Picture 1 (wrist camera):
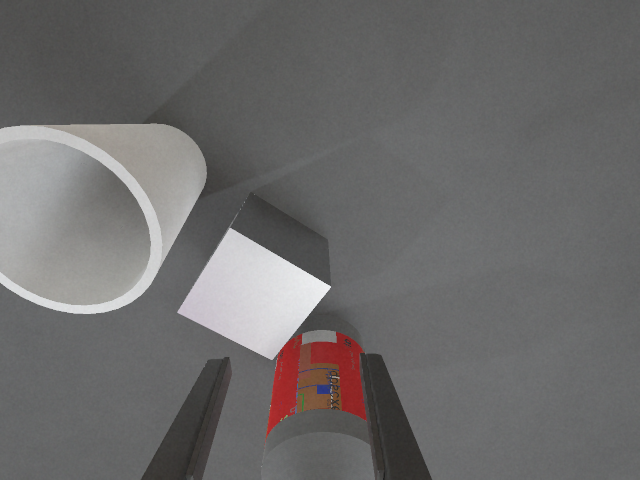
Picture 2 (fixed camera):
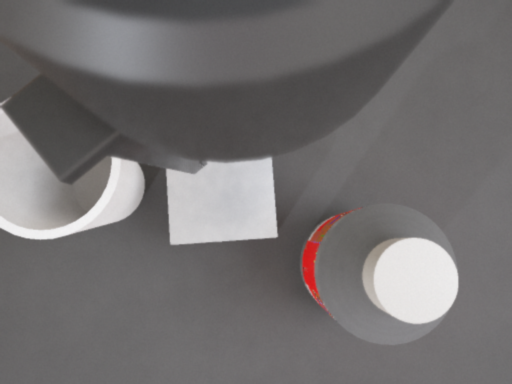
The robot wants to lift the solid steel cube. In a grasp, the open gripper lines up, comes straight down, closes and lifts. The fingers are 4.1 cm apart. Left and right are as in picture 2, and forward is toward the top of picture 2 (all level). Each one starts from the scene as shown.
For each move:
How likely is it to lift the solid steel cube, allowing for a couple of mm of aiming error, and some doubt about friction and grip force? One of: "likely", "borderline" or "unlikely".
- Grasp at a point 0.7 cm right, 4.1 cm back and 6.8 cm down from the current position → unlikely
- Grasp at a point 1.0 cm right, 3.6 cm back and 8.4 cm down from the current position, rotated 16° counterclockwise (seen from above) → unlikely
